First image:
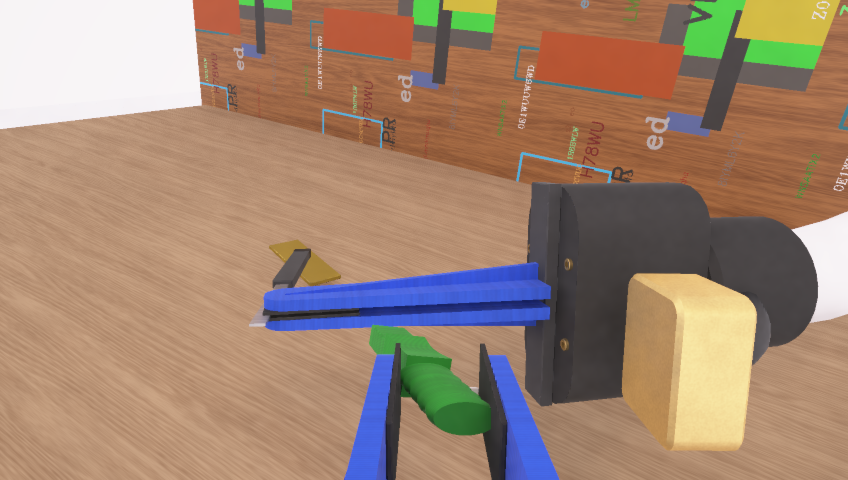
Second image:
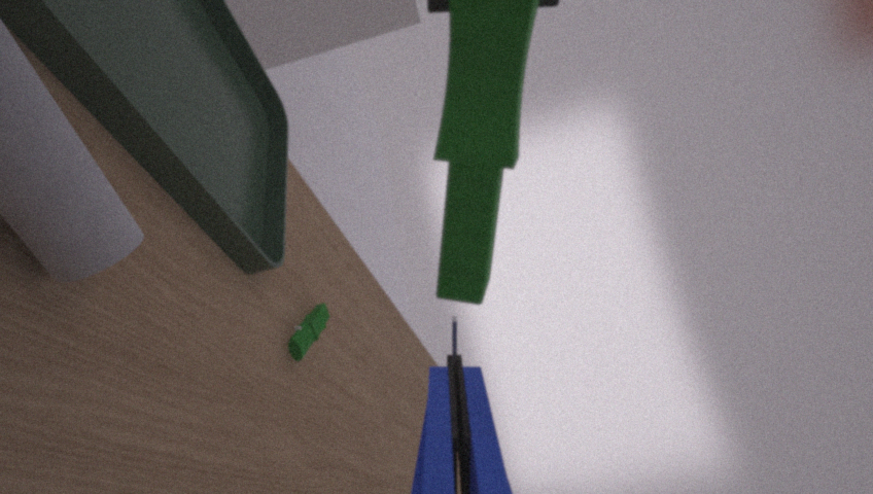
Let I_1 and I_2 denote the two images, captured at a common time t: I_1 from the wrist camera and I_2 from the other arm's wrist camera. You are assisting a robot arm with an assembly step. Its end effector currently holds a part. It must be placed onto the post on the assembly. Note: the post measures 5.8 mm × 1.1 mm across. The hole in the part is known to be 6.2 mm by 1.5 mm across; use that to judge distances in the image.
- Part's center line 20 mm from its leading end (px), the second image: [478, 160]
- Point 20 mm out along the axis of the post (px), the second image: [454, 238]
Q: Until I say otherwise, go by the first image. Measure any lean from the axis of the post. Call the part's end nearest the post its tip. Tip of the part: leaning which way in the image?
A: Left
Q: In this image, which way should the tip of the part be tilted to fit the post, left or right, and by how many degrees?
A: Right, 10 degrees
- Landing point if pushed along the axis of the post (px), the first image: [384, 320]
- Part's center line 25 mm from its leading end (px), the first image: [407, 357]
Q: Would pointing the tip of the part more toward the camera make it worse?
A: No
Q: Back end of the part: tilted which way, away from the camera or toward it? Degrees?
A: Toward the camera, 8°
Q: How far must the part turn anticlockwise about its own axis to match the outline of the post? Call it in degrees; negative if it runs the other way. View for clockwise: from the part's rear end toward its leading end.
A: 11
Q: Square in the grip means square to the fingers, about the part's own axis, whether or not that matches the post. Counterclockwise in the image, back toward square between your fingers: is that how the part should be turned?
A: Yes
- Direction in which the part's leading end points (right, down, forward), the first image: [-0.31, -0.07, 0.95]
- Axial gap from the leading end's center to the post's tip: 16.8 mm
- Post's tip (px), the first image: [257, 325]
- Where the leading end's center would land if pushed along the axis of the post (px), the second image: [463, 391]
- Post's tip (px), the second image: [454, 318]
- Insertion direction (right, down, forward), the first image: [-0.11, -0.16, 0.98]
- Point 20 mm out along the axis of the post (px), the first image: [244, 345]
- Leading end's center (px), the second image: [464, 288]
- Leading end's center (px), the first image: [386, 336]
